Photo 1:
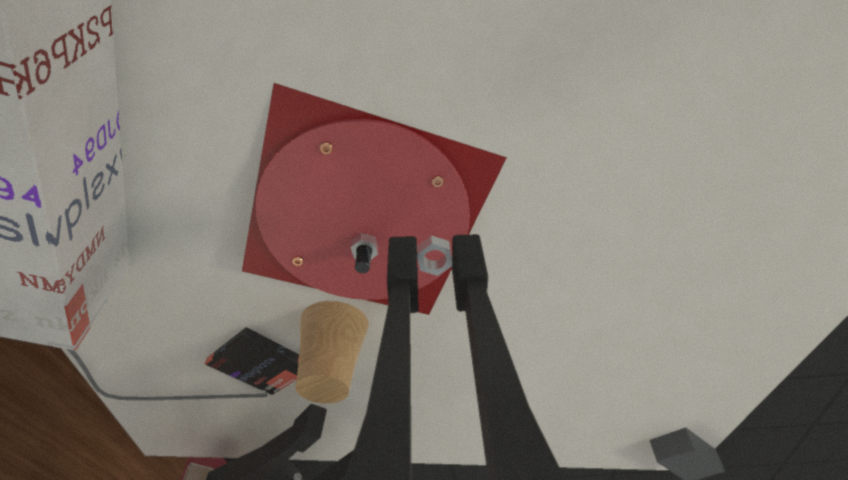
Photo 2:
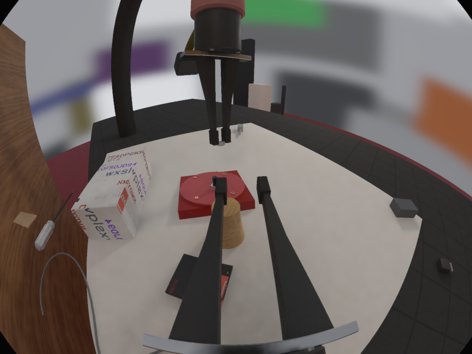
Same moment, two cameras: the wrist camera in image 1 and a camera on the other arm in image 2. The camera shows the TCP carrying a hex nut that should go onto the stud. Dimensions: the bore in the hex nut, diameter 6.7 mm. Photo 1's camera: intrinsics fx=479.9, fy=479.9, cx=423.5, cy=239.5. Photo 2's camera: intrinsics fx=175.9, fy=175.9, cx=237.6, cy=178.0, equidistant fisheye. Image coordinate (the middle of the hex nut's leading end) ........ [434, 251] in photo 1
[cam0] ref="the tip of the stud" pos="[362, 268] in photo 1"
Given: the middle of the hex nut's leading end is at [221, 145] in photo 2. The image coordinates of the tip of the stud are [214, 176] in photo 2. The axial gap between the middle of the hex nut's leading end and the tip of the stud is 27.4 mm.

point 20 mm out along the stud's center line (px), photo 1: [357, 304]
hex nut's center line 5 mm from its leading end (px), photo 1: [434, 259]
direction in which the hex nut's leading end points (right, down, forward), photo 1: [-0.02, -0.49, 0.87]
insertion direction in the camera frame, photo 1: [-0.03, -0.59, 0.81]
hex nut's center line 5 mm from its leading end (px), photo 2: [220, 141]
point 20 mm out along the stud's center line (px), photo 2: [213, 161]
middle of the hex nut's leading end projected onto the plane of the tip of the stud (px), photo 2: [222, 164]
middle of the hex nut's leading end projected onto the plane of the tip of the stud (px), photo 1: [430, 203]
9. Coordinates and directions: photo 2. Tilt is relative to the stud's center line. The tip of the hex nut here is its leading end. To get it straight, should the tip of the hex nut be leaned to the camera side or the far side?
Lean it 5.9° to the far side.
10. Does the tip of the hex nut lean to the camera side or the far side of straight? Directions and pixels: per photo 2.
It leans to the camera side, by 5.9°.
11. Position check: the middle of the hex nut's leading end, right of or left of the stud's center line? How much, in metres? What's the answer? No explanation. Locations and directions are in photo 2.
right, 0.010 m
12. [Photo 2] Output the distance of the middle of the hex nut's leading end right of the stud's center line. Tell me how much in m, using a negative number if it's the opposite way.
+0.010
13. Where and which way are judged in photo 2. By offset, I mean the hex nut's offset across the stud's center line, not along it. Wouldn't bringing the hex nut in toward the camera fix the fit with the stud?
Yes
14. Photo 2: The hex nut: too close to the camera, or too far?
Too far
